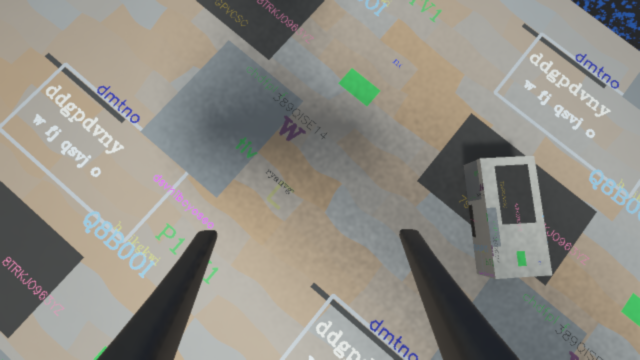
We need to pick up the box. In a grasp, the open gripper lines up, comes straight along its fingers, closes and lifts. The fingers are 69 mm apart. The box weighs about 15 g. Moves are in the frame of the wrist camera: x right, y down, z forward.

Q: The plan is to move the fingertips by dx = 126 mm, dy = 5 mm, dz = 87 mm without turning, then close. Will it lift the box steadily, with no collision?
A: Yes.
